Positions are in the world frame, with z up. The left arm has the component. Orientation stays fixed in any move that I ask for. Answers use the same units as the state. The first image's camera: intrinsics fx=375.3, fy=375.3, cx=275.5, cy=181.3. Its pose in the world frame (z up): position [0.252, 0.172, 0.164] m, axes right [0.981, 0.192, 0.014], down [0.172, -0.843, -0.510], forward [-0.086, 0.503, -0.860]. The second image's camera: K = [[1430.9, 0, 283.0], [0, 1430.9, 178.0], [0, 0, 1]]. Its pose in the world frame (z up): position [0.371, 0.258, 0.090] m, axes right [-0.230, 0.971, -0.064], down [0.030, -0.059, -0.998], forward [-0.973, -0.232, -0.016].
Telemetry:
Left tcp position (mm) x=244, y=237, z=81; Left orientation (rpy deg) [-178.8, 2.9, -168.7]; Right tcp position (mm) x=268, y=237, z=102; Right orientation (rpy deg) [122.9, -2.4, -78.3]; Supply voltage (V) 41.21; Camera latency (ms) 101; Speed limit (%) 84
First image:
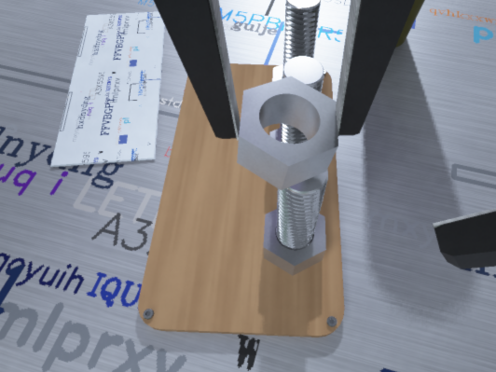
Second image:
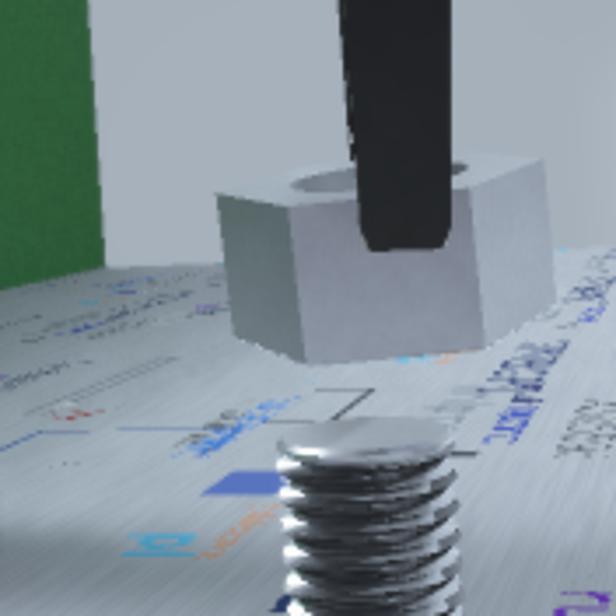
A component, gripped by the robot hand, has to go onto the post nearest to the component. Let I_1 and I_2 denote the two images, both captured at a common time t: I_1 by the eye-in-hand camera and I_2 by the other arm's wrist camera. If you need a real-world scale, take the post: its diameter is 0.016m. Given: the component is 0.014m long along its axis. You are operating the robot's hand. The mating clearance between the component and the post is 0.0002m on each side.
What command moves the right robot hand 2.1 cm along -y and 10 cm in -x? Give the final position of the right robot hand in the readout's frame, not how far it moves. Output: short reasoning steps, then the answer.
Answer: Now at x=268, y=237, z=102
Move by x=-100, y=-21, z=0
x: 268 - 100 = 168
y: 237 - 21 = 216
z: 102 + 0 = 102
Answer: x=168, y=216, z=102
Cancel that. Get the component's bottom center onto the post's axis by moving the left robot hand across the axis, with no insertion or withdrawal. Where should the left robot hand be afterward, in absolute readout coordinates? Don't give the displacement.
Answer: x=251, y=235, z=81
